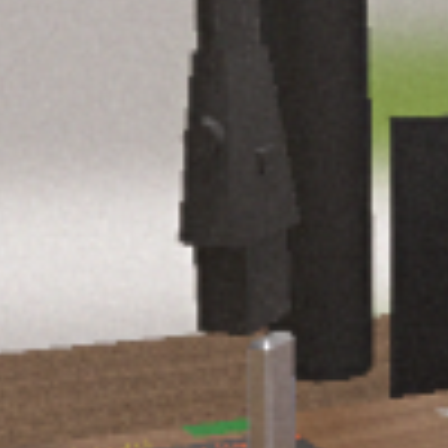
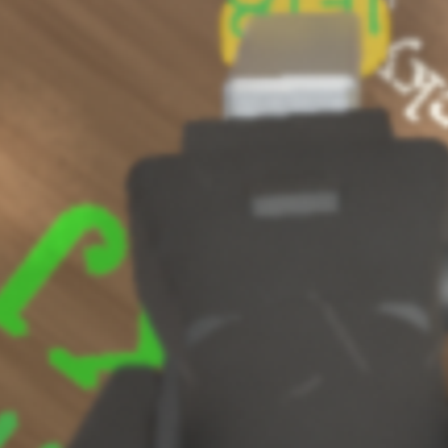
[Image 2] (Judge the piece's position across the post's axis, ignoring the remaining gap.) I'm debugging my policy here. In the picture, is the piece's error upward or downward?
Downward
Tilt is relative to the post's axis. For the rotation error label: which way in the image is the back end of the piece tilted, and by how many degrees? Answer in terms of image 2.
Right, 4°
